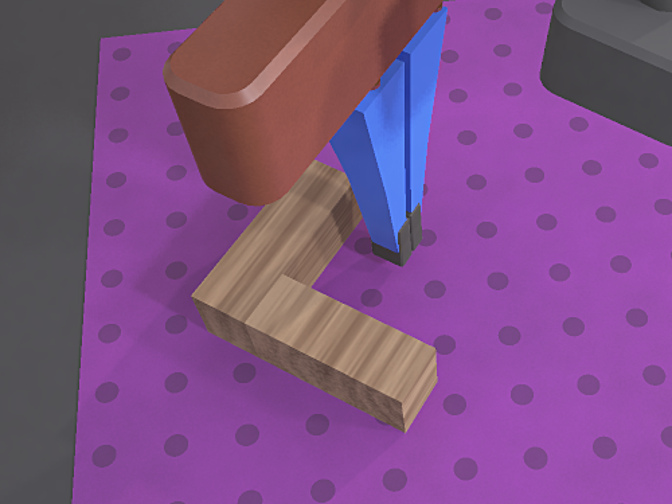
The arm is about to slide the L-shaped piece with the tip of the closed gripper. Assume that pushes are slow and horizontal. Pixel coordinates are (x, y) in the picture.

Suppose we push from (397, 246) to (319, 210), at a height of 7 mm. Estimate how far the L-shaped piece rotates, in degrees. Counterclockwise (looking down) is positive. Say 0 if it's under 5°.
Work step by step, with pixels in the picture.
In the picture, it goes mostly left.
The center of mass is at (310, 298). Projected to the push's height, it's at (312, 306).
The push's line passes above the center of mass.
Pushing left, above the center of mass, turns it counterclockwise.
Answer: 21
